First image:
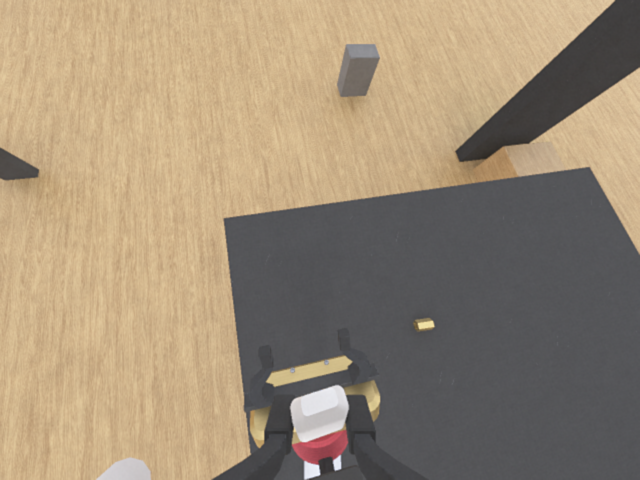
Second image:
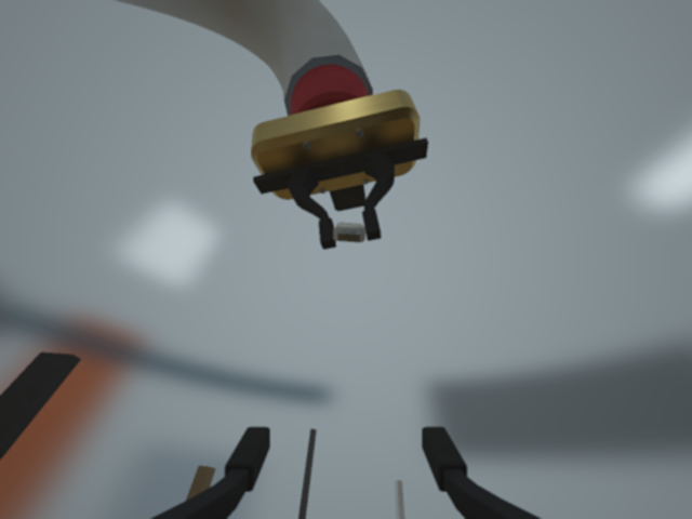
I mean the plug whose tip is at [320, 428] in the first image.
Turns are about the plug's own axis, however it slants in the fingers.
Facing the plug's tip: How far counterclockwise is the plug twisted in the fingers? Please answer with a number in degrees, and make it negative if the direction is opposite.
-16

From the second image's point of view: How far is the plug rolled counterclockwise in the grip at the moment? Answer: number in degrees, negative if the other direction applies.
-16

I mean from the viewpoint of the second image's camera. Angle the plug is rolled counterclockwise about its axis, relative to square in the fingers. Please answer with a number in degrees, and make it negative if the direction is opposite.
-16
